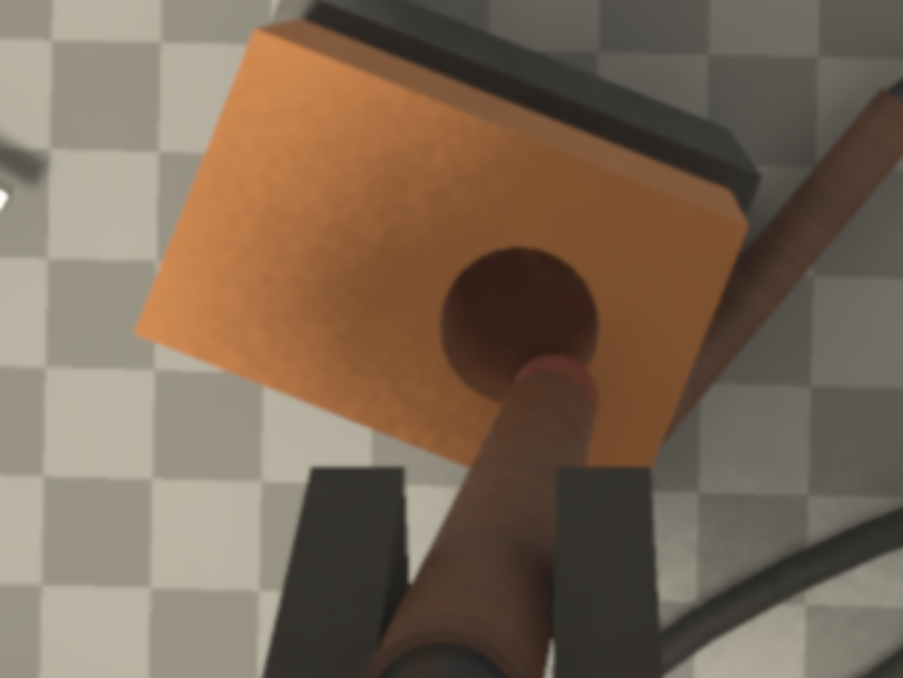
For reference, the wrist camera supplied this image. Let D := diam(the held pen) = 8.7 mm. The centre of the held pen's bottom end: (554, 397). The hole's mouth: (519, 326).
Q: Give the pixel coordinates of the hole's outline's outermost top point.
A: (519, 247)
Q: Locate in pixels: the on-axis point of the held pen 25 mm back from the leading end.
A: (537, 448)
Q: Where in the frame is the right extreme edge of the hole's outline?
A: (598, 326)
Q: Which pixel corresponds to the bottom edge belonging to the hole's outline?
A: (519, 405)
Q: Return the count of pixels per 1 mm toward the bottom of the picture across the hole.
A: 9.9
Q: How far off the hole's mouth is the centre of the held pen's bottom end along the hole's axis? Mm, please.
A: Unclear when looking along the axis: roughly 0 to 7 mm. A side view would help.
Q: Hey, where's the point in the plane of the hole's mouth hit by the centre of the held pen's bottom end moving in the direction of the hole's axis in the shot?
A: (555, 392)
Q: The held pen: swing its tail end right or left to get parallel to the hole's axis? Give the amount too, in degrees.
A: 2° right
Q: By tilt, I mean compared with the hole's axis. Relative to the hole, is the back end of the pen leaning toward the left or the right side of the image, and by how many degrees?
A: Toward the left side, 2 degrees
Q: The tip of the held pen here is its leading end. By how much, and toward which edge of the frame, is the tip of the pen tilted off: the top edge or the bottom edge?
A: 5° toward the bottom edge
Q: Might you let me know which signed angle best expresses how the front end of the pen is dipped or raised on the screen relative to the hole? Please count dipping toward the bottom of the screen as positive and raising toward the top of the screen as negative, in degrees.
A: +5°
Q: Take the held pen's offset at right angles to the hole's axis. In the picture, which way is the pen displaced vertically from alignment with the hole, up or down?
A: Down
